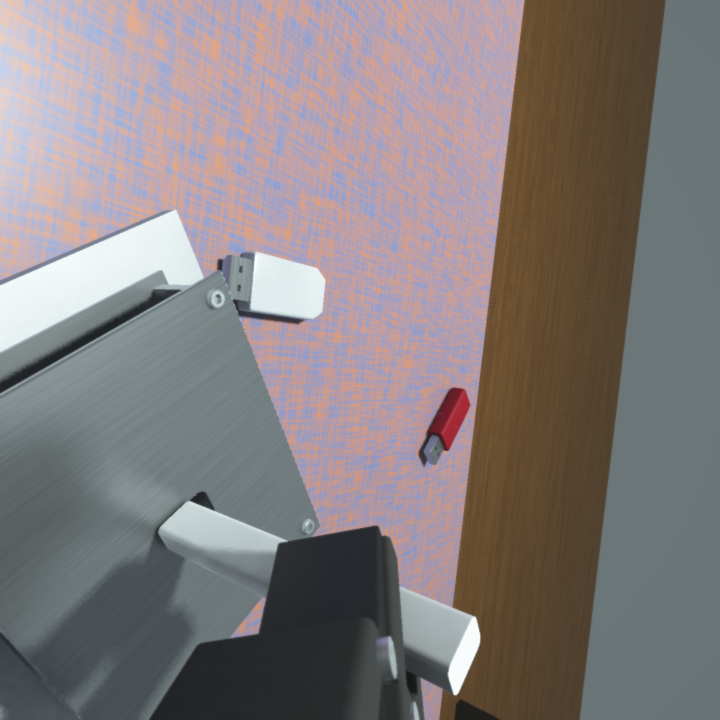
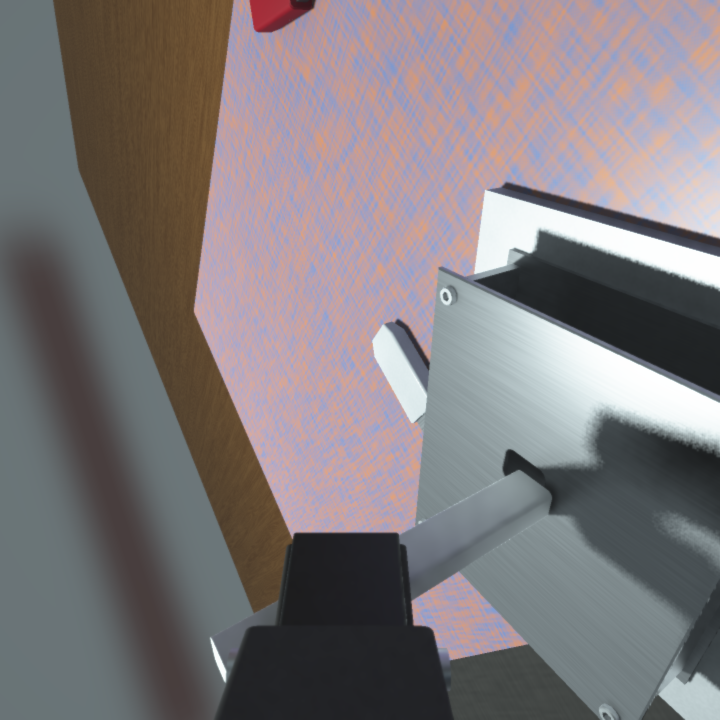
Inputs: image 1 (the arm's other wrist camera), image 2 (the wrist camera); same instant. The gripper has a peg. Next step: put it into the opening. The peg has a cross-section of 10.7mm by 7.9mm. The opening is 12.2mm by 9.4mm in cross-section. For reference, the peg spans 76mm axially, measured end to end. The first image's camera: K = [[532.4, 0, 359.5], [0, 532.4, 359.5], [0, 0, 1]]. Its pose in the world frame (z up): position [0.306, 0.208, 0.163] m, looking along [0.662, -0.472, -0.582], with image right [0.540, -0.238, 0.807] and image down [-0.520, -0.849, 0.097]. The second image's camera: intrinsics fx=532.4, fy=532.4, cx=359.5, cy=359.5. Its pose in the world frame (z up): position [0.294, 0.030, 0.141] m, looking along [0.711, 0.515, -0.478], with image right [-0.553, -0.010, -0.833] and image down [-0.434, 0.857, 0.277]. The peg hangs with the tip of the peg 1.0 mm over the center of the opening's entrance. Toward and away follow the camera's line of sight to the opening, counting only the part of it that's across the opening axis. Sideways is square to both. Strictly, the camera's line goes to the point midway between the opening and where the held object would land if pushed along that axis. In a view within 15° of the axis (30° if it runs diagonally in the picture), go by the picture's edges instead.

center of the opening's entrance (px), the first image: (193, 517)
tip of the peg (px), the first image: (180, 525)
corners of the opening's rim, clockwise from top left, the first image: (166, 522), (203, 488), (217, 513), (182, 548)
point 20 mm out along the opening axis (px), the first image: (246, 541)
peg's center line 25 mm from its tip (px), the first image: (249, 557)
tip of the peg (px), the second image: (531, 492)
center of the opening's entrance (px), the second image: (522, 474)
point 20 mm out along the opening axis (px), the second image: (461, 509)
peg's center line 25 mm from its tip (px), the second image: (452, 539)
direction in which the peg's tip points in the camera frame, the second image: [0.83, -0.28, 0.48]
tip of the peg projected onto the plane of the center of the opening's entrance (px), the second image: (534, 491)
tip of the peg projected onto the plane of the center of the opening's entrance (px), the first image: (177, 524)

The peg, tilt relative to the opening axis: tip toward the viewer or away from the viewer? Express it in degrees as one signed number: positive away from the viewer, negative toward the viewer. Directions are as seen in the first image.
0

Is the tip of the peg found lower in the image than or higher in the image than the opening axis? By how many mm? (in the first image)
2.8 mm lower

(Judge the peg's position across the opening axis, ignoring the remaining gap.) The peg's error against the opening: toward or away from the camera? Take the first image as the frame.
Toward

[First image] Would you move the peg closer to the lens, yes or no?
No

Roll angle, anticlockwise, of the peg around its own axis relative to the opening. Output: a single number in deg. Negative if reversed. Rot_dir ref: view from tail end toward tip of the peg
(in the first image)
1

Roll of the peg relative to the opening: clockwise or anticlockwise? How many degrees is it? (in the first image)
1° anticlockwise
